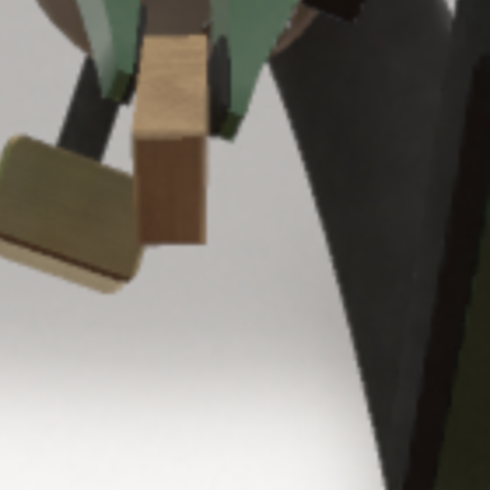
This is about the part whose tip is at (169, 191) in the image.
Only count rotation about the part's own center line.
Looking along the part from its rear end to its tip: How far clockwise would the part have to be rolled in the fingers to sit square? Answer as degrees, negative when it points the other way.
-23
